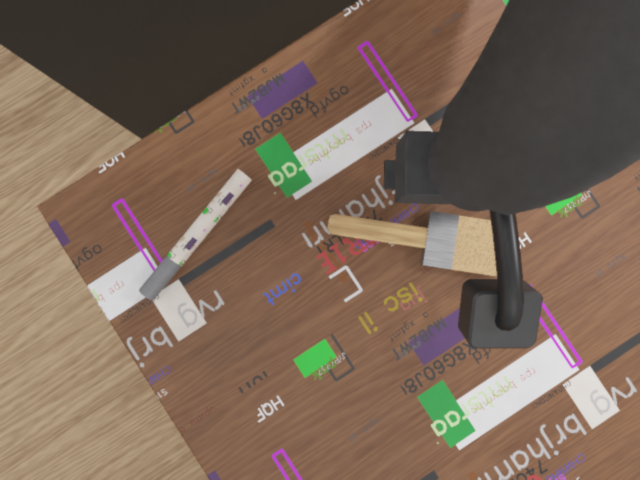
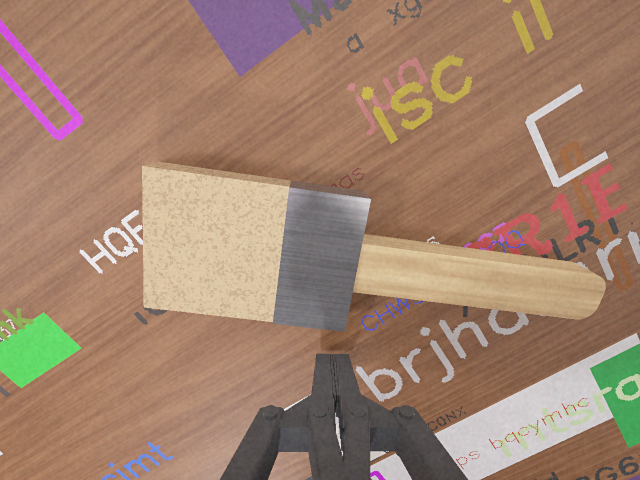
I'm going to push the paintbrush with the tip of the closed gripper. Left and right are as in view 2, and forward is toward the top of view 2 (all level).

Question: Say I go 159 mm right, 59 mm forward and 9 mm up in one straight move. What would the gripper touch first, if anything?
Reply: The paintbrush
